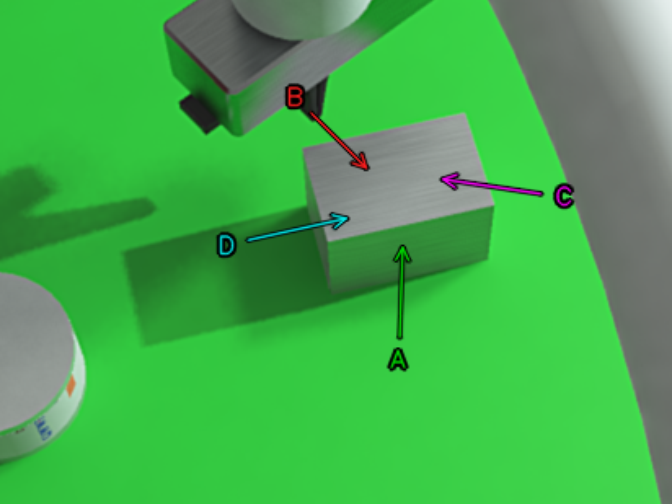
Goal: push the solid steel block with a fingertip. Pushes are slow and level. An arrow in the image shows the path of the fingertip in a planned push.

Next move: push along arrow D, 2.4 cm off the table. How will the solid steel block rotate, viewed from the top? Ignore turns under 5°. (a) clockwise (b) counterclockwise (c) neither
c
